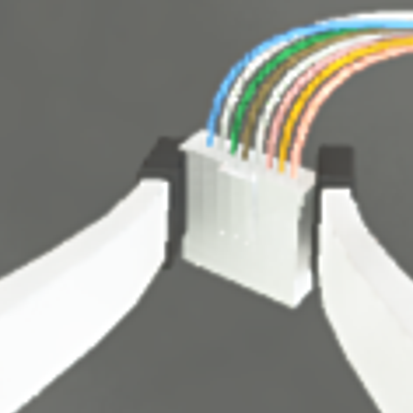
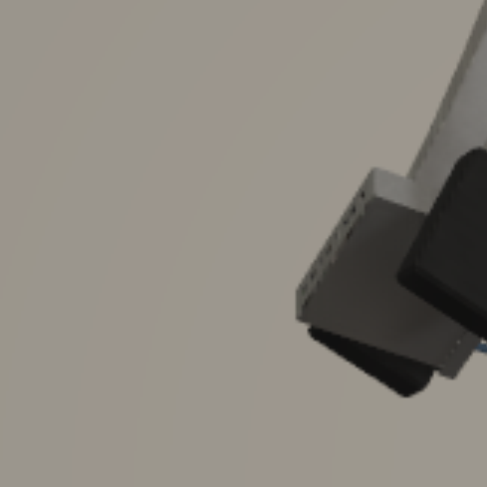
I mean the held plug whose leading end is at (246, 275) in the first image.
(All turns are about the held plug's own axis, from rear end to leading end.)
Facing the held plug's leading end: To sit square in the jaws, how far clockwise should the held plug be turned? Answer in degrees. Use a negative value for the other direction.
29
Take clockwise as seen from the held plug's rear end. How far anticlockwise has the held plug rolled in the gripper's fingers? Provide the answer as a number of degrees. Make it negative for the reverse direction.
-29
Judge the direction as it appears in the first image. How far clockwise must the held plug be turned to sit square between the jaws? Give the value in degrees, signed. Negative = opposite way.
-29
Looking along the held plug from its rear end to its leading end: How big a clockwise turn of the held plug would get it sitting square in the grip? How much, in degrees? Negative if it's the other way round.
-29
